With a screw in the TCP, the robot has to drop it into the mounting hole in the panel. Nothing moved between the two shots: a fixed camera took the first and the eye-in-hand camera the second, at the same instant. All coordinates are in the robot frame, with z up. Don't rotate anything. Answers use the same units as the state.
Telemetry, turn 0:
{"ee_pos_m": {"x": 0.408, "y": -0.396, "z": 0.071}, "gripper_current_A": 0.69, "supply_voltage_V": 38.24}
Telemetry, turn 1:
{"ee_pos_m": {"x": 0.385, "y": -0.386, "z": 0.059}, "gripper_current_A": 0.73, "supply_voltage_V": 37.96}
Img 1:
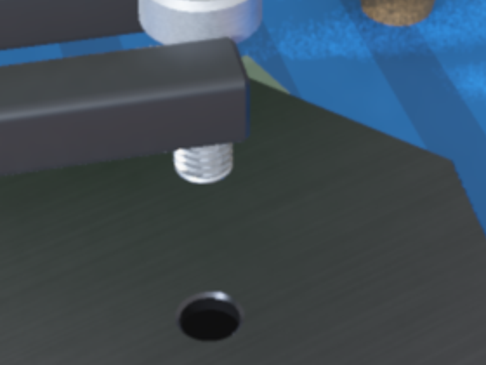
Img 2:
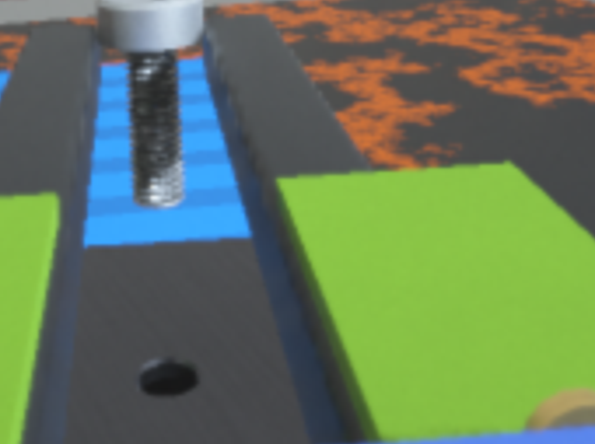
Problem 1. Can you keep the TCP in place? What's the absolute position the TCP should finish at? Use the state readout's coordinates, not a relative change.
{"x": 0.385, "y": -0.386, "z": 0.059}

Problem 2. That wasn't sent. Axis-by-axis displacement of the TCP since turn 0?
{"x": -0.023, "y": 0.010, "z": -0.012}

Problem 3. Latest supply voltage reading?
37.96 V

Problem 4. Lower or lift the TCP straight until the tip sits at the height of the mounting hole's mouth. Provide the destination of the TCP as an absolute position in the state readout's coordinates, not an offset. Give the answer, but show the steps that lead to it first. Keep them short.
Now at {"x": 0.385, "y": -0.386, "z": 0.059}
Move by {"x": 0.000, "y": 0.000, "z": -0.037}
x: 0.385 + 0.000 = 0.385
y: -0.386 + 0.000 = -0.386
z: 0.059 - 0.037 = 0.022
=> {"x": 0.385, "y": -0.386, "z": 0.022}
